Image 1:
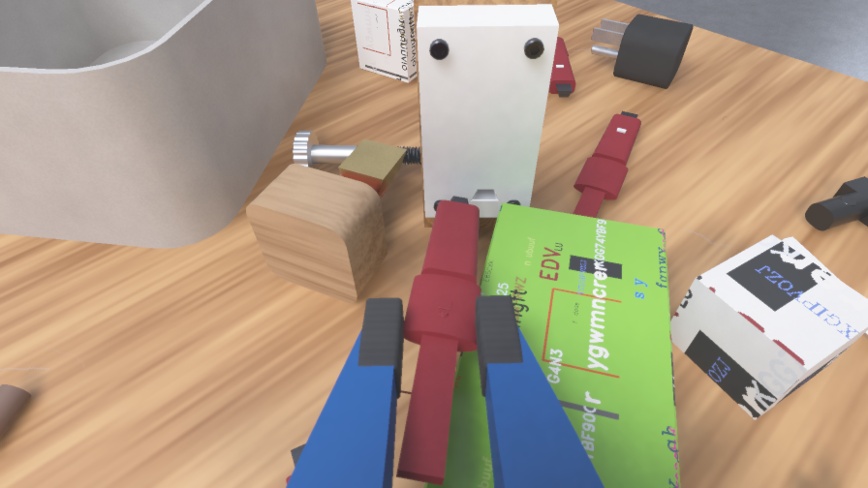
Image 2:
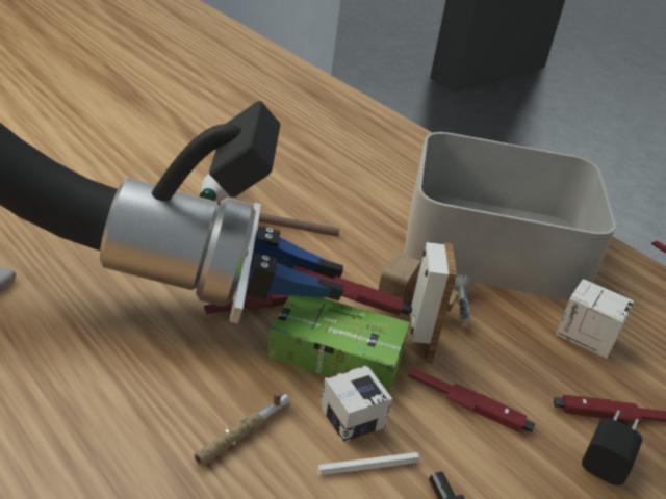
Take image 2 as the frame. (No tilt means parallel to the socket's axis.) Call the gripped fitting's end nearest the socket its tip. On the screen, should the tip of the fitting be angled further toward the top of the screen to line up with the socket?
Yes

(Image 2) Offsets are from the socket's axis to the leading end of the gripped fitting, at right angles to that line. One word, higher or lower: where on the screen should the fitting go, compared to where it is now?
lower

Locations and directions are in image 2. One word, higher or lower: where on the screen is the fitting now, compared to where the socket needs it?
higher

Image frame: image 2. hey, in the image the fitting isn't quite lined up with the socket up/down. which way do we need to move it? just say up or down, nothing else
down

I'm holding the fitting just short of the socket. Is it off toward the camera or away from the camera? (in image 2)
It's off away from the camera.

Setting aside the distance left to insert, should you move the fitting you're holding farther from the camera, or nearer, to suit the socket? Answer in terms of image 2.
Nearer

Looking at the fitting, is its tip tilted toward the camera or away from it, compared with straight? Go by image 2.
away
